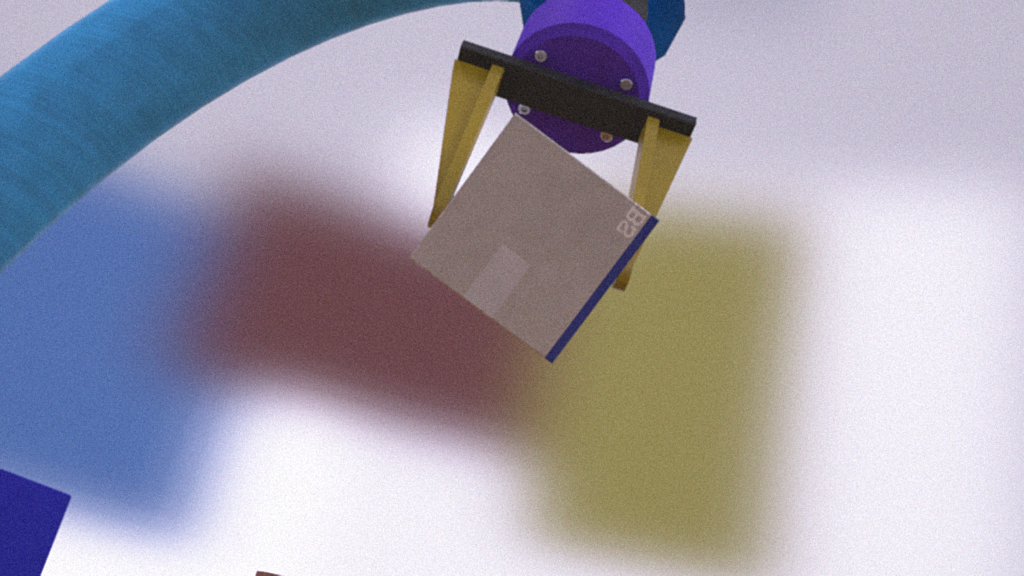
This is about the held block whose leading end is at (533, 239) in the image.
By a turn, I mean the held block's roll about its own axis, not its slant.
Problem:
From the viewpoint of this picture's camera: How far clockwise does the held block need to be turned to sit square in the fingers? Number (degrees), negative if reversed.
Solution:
-18

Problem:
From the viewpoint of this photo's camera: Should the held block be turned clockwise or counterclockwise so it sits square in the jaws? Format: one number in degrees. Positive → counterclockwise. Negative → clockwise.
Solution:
18

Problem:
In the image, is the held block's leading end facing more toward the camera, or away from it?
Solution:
Toward

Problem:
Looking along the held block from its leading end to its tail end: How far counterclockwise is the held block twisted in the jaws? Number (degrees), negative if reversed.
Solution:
-18
